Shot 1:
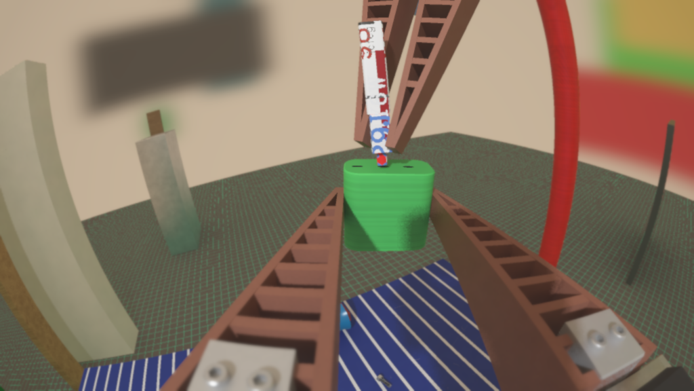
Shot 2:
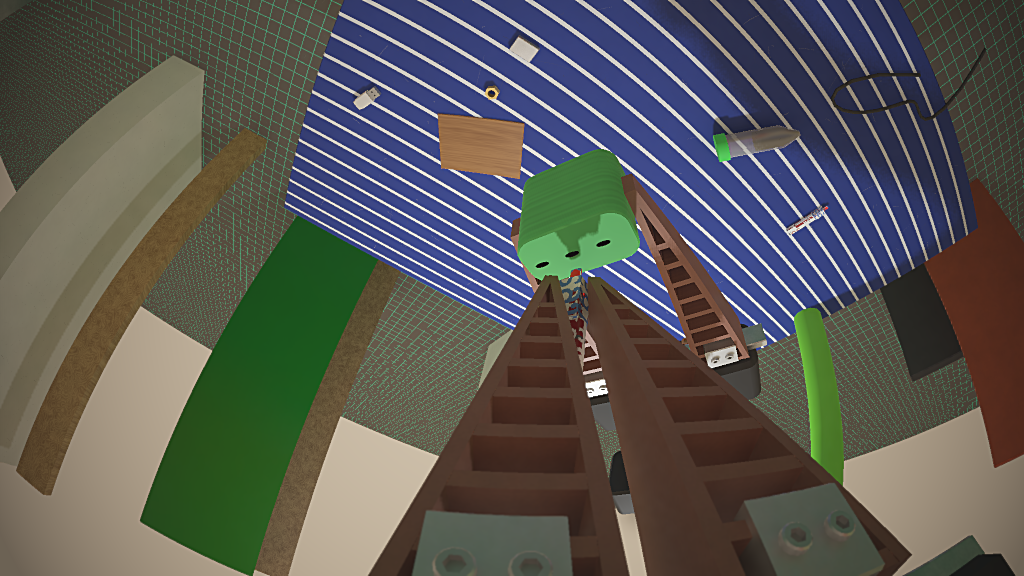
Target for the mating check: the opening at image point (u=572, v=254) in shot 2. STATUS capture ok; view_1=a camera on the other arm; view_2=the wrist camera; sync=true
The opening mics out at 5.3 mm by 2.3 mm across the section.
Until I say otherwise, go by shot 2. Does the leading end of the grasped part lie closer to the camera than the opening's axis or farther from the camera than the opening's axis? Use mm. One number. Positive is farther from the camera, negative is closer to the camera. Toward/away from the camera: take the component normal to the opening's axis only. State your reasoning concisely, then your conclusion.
Shot 2: tip at [576, 270], opening at [572, 254]
Shot 1: tip at [382, 164], opening at [383, 166]
Let g be the gap along the axis, d the offset away from shot 2's camera, and s the offset to the right in shot 2
s ≈ 1.4 mm
In shot 2 it looks 5.8 mm out along the axis: 0.7 g + 0.71 d = 5.8
In shot 1 it looks 0.7 mm out along the axis: 0.95 g - 0.28 d - 0.09 s = 0.7
Solving: g = 2.5 mm, d = 5.7 mm
So: 5.7
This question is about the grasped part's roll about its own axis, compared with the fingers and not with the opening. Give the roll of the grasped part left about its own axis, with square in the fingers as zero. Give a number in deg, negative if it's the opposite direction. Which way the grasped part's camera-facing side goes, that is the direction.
32
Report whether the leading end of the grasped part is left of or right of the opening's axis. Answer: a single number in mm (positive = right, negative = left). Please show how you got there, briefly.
Tip at [576, 270], opening at [572, 254]
Gap along the axis ≈ 2.5 mm
Pushed straight in, it lands at [576, 265]
Its miss has a component of 3.8 px right
Scale that way ≈ 2.73 px/mm
Offset = 3.8 / 2.73 = 1.4 mm
So: 1.4
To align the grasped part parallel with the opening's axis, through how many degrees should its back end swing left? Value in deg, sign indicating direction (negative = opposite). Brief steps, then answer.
Tip at [576, 270]
20 mm back along its center line: [572, 314]
If it were straight, that would be at [577, 313]
The difference has a component of 5.6 px left
At about 2.96 px/mm, that's 5.6 / 2.96 = 1.9 mm
Its back end leans asin(1.9 / 20) = 5° that way, so its tip points right
So: -5
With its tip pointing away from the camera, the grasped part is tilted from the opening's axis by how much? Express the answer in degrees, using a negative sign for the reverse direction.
-2
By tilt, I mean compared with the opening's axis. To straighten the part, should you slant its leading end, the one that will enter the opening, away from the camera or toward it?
away
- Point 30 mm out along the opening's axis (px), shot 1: [385, 103]
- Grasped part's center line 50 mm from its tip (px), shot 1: [373, 52]
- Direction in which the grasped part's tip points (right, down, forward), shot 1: [0.10, 0.91, 0.41]
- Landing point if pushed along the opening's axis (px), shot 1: [382, 170]
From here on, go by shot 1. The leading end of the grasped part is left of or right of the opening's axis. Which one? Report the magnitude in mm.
Left, 0.4 mm
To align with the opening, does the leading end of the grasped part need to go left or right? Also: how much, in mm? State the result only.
Right, 0.4 mm
